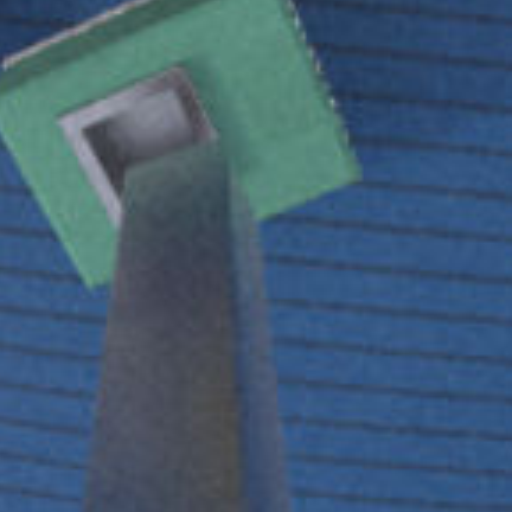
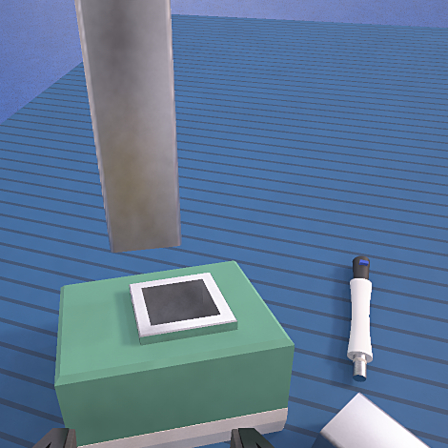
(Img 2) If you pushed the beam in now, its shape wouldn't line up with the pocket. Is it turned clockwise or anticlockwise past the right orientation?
It's turned clockwise past it.
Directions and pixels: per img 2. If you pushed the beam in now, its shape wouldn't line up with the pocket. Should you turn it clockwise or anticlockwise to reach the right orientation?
Turn it anticlockwise.
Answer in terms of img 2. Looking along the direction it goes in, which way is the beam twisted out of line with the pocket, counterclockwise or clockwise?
It's twisted 4.6° clockwise out of line.
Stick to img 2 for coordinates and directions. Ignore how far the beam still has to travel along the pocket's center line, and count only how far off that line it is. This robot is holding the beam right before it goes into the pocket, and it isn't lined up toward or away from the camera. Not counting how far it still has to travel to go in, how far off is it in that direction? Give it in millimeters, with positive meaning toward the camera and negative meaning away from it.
-2.4 mm
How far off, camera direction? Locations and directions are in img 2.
2.4 mm too far from the camera.
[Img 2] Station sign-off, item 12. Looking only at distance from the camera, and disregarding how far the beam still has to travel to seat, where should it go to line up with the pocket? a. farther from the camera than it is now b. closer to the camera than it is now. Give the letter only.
b
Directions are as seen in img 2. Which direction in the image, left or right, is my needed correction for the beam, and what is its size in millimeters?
Right, 9.0 mm
